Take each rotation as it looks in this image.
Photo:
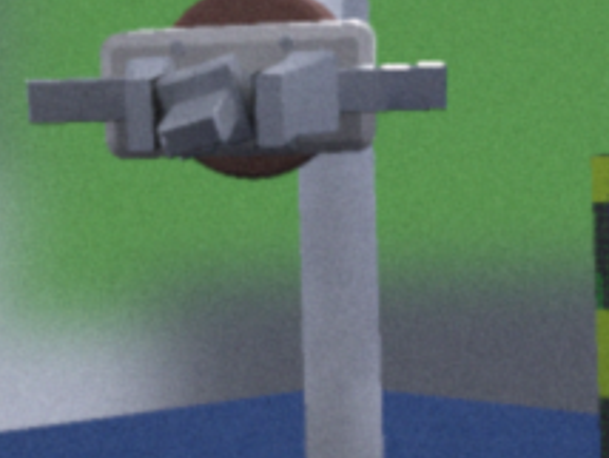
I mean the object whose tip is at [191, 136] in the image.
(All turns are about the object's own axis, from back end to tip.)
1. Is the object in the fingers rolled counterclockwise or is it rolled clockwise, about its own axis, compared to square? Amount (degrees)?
counterclockwise, 15.3°
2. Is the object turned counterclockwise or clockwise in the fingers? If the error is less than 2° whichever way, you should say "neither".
counterclockwise
